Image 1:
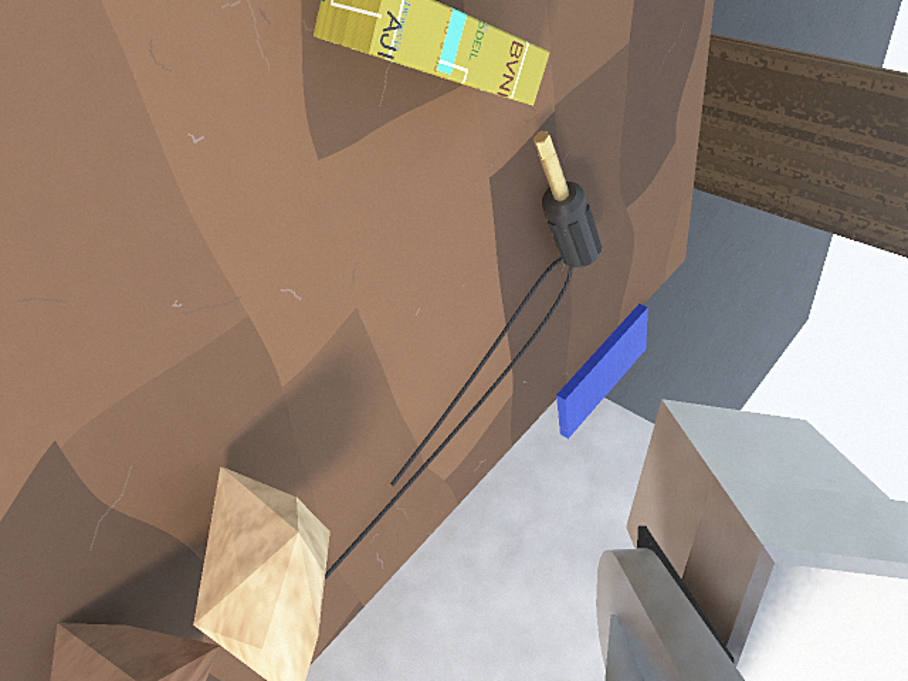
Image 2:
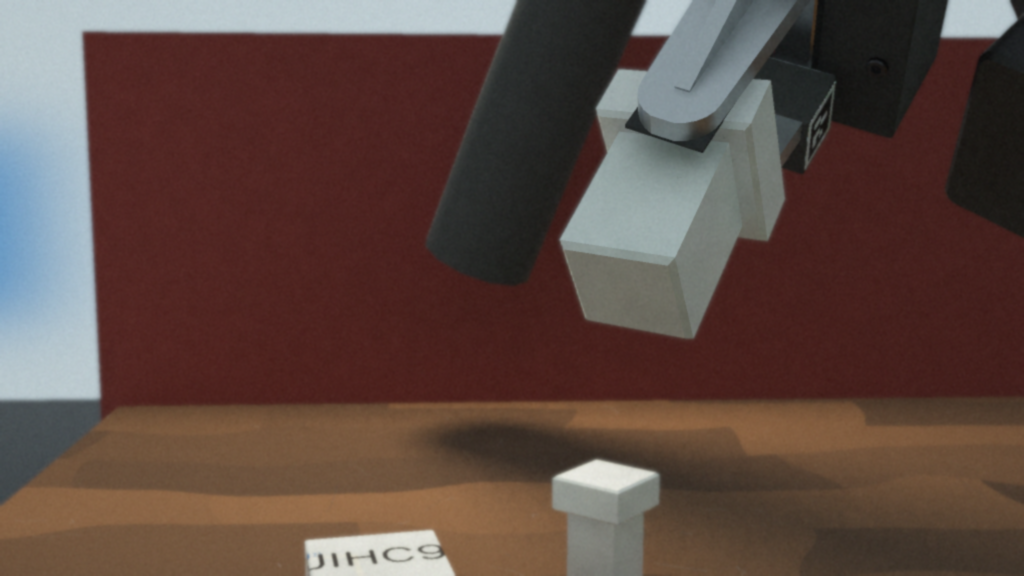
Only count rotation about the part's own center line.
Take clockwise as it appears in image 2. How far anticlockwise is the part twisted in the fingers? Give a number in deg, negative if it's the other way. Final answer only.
9
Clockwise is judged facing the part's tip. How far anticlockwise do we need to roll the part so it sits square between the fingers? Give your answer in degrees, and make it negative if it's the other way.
-9
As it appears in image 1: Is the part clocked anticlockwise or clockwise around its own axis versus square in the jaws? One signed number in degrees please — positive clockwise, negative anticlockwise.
9
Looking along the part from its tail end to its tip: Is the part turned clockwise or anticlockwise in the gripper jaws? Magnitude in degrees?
9 deg clockwise
